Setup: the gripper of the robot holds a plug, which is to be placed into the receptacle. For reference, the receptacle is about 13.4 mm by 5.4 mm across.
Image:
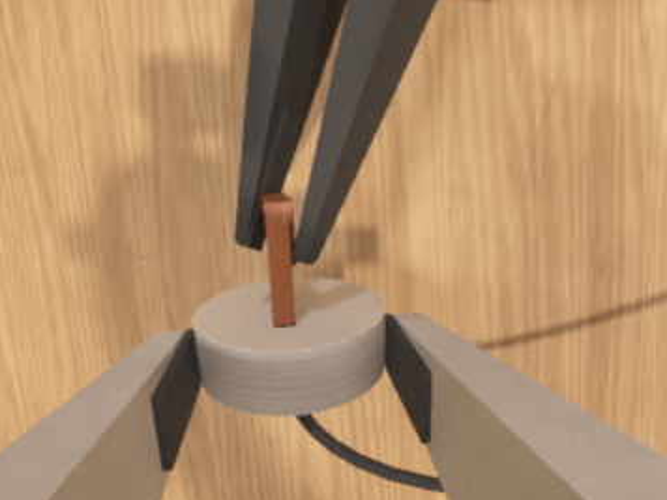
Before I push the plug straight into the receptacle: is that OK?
Yes. It's lined up and straight, so push it straight in.
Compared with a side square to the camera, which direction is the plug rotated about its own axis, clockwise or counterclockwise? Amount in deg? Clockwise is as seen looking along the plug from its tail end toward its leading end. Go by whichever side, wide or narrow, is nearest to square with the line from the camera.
counterclockwise, 2°
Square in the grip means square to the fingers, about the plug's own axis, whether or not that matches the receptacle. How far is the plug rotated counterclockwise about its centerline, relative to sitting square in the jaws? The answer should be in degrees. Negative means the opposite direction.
28
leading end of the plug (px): (283, 315)
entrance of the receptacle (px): (283, 316)
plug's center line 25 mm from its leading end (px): (276, 214)
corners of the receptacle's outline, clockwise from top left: (271, 307), (292, 305), (296, 326), (273, 328)
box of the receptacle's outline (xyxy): [271, 305, 296, 328]
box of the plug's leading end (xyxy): [271, 305, 295, 327]
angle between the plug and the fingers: 25°
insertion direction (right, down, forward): [0.02, 0.94, 0.33]
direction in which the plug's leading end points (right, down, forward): [0.02, 0.94, 0.33]
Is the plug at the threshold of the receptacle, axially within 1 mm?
yes
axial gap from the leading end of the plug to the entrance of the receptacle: 0.2 mm
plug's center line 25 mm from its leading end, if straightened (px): (276, 214)
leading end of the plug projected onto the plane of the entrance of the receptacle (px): (283, 316)
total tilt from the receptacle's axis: 0°
